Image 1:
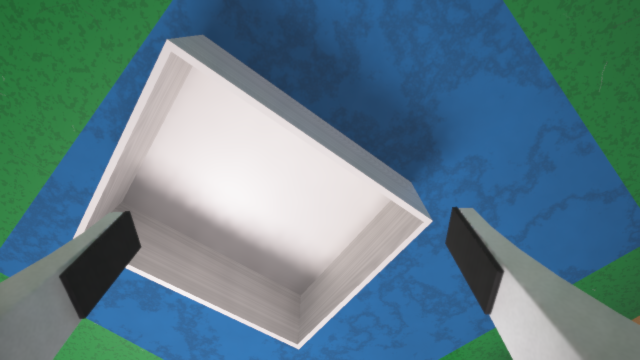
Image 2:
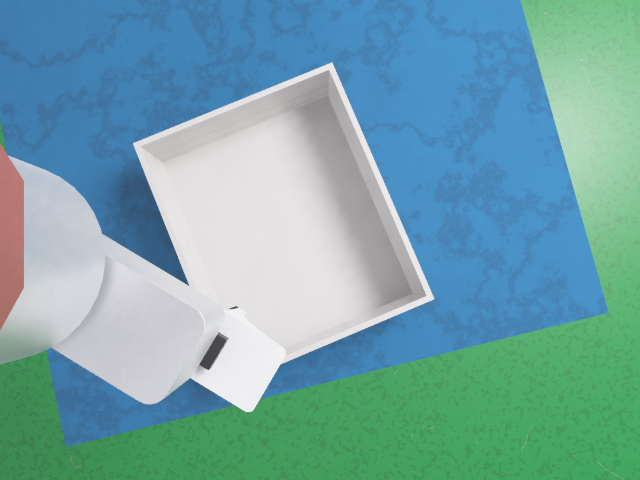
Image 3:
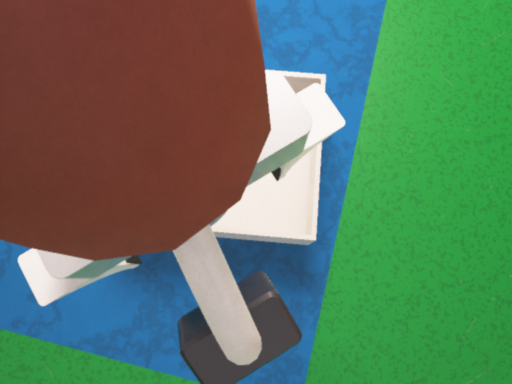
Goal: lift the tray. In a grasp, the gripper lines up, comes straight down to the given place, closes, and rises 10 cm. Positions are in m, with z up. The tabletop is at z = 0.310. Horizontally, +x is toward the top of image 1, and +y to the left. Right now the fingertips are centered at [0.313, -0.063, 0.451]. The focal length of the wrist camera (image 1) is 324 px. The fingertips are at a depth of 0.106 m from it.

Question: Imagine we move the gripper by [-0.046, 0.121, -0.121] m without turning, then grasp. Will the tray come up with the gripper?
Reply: Yes

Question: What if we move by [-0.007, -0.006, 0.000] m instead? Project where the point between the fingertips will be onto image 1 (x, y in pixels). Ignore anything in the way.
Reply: [310, 245]

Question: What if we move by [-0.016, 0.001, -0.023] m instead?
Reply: [295, 228]

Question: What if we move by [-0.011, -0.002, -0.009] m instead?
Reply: [300, 237]
